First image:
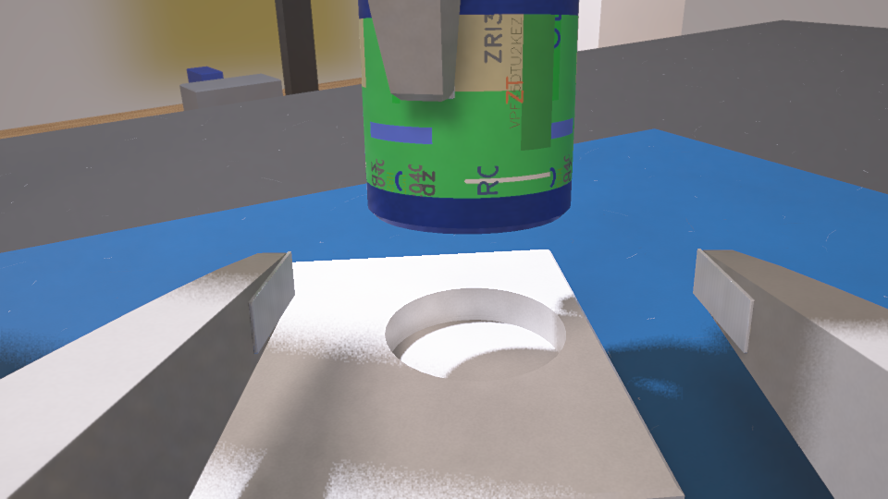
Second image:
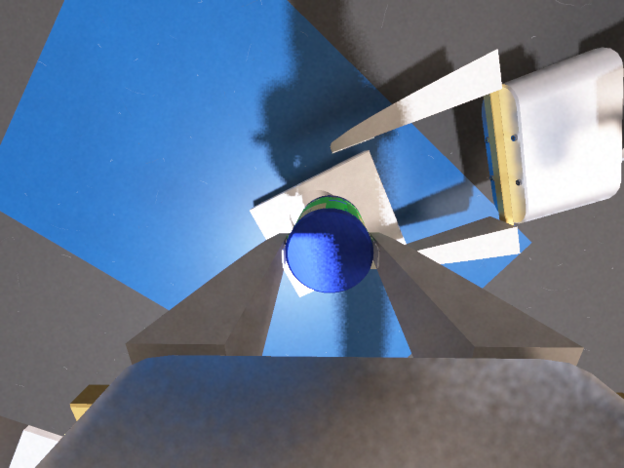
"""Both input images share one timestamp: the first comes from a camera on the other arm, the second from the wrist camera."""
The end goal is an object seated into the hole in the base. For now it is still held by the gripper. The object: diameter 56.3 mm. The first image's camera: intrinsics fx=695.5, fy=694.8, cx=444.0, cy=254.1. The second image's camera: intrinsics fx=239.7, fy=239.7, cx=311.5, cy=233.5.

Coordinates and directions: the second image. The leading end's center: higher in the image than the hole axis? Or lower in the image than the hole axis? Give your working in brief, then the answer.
Leading end at (329, 226), hole at (316, 217)
Gap along the axis ≈ 44.4 mm
Pushed straight in, it lands at (325, 216)
Its miss has a component of 1.2 px toward the top of the picture
Scale that way ≈ 0.93 px/mm
Offset = 1.2 / 0.93 = 1.3 mm
So: Higher
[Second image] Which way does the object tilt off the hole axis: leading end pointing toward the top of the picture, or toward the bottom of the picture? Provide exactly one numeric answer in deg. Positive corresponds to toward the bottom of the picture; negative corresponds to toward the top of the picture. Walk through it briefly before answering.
Leading end at (329, 226)
50 mm back along its center line: (329, 248)
If it were straight, that would be at (337, 245)
The difference has a component of 2.9 px toward the bottom of the picture
At about 1.39 px/mm, that's 2.9 / 1.39 = 2.1 mm
Its back end leans asin(2.1 / 50) = 2° that way, so its leading end points toward the top of the picture
So: -2
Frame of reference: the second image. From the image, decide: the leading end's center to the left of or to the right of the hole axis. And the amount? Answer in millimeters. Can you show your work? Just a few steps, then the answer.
Leading end at (329, 226), hole at (316, 217)
Gap along the axis ≈ 44.4 mm
Pushed straight in, it lands at (325, 216)
Its miss has a component of 8.7 px to the right
Scale that way ≈ 0.94 px/mm
Offset = 8.7 / 0.94 = 9.3 mm
So: 9.3 mm right
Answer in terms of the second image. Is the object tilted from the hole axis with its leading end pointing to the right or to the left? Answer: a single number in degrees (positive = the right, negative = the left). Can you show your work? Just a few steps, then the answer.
Leading end at (329, 226)
50 mm back along its center line: (329, 248)
If it were straight, that would be at (337, 245)
The difference has a component of 8.5 px to the left
At about 1.46 px/mm, that's 8.5 / 1.46 = 5.8 mm
Its back end leans asin(5.8 / 50) = 7° that way, so its leading end points to the right
So: 7
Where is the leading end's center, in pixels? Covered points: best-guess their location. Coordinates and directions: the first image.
(468, 209)
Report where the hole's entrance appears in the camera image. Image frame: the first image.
(475, 329)
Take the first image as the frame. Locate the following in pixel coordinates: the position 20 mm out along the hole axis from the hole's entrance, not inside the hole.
(475, 272)
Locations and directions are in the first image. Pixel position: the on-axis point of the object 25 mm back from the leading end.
(468, 118)
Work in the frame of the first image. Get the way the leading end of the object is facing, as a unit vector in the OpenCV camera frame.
[0.01, 0.95, 0.30]
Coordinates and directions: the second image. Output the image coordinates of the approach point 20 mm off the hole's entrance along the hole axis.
(317, 221)
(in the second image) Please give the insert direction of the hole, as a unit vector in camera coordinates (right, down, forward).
[-0.03, -0.28, 0.96]
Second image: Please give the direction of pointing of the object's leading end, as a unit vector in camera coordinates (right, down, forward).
[0.08, -0.32, 0.94]
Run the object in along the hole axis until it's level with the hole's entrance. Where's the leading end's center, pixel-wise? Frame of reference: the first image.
(469, 344)
